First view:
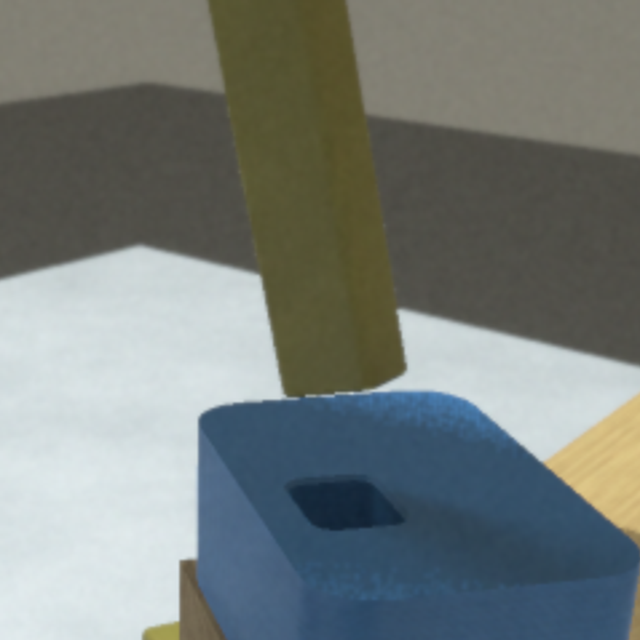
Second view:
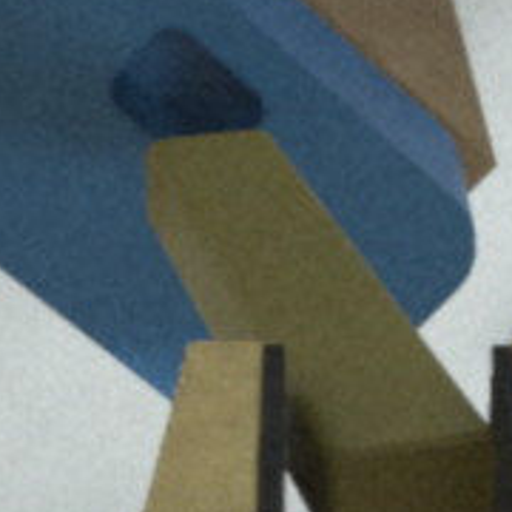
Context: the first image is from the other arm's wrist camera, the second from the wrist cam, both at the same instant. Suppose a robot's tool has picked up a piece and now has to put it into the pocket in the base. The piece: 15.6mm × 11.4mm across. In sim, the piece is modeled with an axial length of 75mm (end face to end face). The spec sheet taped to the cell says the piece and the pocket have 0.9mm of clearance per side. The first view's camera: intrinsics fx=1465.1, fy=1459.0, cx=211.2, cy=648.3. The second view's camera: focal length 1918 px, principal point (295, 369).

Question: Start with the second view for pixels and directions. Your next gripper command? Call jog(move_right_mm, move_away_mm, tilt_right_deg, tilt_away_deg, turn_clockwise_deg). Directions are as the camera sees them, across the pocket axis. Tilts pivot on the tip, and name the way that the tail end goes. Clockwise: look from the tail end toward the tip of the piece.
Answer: jog(-3.9, -3.6, -16, 1, 42)
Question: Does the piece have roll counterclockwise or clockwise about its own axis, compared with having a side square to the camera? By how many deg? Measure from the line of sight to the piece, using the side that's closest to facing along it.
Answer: 29° clockwise
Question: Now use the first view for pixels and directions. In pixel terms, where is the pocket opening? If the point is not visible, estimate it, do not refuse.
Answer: (345, 500)
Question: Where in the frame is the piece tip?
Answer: (345, 385)
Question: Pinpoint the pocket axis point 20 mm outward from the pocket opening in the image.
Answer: (353, 364)
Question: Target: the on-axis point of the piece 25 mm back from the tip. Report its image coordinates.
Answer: (313, 203)
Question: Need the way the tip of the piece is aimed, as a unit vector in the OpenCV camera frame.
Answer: [0.20, 0.93, 0.31]
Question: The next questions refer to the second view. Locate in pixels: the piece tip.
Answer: (209, 177)
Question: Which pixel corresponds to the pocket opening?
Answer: (187, 102)
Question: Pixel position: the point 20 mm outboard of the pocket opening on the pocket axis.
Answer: (178, 158)
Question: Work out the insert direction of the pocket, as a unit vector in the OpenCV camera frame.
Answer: [0.00, -0.45, 0.89]
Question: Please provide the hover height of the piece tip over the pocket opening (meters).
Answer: 0.015
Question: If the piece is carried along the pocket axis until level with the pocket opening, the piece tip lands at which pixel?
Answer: (214, 134)
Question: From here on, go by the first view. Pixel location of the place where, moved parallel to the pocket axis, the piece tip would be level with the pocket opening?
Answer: (340, 486)
